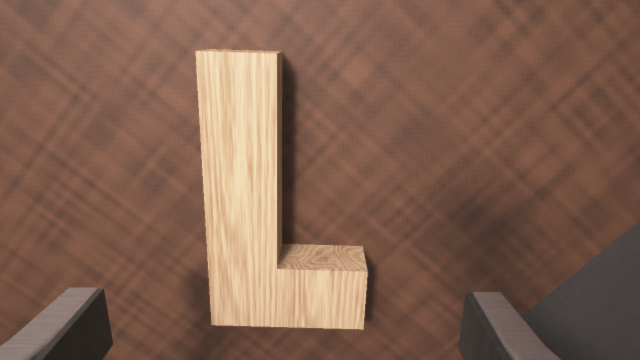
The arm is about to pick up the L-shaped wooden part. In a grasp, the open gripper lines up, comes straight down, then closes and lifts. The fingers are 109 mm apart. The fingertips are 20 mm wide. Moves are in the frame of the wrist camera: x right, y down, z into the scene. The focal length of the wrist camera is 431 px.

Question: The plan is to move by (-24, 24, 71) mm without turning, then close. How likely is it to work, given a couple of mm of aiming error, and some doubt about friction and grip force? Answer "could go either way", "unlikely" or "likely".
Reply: unlikely

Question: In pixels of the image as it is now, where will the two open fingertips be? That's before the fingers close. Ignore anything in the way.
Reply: (131, 319) and (361, 322)

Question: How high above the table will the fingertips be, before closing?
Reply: 10 mm

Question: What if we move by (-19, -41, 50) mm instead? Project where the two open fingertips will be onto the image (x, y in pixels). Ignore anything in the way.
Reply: (122, 182) and (379, 185)

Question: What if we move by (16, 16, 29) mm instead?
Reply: (188, 333) and (477, 336)
